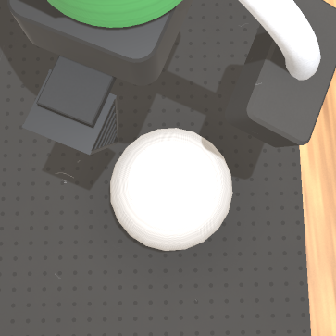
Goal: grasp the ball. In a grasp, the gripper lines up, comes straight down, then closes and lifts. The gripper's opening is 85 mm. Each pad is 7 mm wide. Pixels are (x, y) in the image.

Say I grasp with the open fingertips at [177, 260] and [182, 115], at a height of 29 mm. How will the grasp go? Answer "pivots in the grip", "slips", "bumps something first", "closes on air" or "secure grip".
secure grip
